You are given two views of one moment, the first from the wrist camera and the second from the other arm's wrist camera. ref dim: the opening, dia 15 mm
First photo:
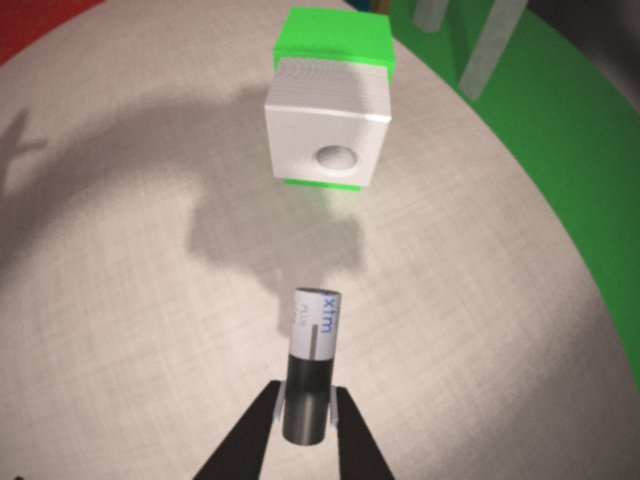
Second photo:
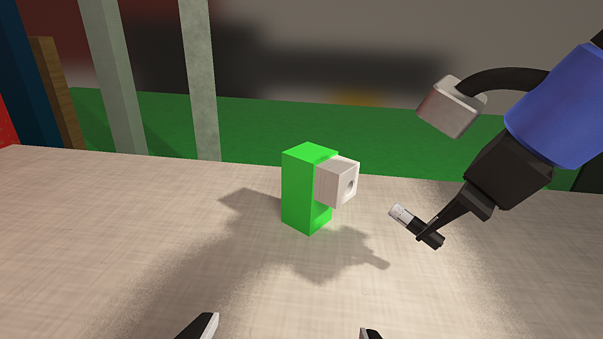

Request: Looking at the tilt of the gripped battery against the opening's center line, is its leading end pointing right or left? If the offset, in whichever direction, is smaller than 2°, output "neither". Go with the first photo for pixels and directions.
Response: neither

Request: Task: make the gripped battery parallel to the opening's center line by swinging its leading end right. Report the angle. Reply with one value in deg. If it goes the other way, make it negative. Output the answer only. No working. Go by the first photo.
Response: 0

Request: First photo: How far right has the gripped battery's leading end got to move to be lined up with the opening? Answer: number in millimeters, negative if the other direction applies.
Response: 2.0

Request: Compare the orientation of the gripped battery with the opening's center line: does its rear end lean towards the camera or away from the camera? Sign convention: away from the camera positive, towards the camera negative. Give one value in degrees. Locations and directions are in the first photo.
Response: 19

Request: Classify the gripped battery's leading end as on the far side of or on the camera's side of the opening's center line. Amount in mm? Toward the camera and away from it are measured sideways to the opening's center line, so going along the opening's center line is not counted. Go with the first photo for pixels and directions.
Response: 2.3 mm to the far side

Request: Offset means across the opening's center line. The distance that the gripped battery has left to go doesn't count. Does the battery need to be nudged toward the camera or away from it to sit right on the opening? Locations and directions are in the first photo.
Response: Toward it

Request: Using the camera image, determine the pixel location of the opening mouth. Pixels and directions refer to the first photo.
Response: (336, 162)

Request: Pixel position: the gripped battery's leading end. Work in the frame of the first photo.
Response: (318, 290)

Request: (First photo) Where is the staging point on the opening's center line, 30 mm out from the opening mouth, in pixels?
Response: (329, 238)

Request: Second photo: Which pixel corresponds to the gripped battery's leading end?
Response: (392, 208)

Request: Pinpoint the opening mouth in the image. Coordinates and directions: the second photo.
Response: (350, 188)

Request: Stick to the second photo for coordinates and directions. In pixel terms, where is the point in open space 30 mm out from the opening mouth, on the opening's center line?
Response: (377, 198)

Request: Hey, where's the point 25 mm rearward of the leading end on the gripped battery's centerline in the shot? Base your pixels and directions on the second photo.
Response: (415, 225)

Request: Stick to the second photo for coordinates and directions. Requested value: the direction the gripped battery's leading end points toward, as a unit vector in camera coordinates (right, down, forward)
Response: [-0.72, -0.58, 0.37]

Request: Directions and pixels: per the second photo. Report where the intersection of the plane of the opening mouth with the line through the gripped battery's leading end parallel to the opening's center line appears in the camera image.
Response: (349, 190)

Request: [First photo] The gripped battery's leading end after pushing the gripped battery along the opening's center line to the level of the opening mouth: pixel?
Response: (330, 165)

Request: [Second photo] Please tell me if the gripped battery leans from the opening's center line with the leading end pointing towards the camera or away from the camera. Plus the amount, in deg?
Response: 11° towards

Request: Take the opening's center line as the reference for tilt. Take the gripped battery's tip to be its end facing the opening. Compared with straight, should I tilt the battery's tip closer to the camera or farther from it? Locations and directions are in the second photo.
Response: Farther from the camera.
